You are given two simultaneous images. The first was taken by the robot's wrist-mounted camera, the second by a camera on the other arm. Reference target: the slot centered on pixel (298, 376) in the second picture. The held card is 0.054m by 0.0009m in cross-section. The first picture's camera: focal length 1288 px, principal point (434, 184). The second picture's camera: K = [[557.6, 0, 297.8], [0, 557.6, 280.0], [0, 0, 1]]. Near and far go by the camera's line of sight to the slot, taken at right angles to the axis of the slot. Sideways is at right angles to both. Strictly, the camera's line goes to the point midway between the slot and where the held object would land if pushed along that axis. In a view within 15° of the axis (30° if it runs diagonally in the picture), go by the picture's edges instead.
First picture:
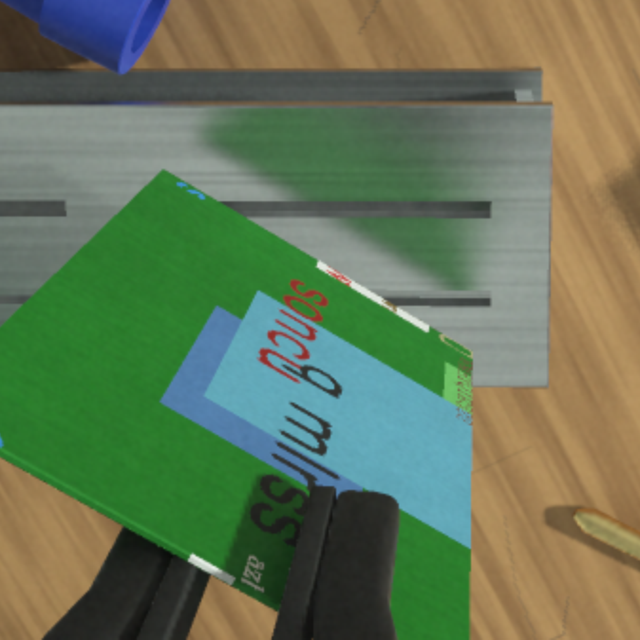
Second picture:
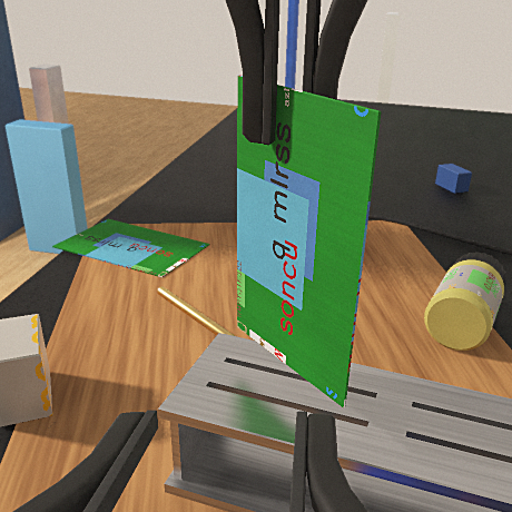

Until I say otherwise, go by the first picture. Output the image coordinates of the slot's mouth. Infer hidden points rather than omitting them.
(317, 297)
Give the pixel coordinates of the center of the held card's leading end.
(318, 263)
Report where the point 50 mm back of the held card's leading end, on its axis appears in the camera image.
(265, 396)
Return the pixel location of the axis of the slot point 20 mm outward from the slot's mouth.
(301, 342)
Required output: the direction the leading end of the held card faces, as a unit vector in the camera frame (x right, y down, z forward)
[0.03, -0.24, 0.97]
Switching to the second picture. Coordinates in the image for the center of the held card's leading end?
(286, 363)
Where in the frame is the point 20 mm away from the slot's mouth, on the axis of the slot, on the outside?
(301, 329)
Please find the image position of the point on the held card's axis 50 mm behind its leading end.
(293, 222)
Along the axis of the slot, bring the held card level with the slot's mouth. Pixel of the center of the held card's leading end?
(284, 392)
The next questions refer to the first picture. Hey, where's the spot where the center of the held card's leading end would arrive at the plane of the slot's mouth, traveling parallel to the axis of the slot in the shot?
(327, 240)
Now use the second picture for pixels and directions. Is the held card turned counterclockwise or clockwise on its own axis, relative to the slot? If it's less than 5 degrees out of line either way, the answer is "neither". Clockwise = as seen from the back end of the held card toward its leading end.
Clockwise
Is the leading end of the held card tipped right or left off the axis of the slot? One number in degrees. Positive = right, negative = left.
0
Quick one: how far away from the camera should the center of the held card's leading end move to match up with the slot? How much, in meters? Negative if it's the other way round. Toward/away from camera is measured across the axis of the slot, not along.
+0.0087
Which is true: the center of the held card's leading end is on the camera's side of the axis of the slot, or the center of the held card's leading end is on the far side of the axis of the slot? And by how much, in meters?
Camera's side, 0.0087 m
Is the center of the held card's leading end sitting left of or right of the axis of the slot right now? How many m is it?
Left, 0.0044 m
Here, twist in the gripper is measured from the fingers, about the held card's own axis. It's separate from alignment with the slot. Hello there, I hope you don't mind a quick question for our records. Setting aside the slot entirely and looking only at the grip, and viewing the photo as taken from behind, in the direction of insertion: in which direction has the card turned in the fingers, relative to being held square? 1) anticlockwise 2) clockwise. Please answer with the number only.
2
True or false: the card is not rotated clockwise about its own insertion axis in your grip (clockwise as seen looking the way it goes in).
False
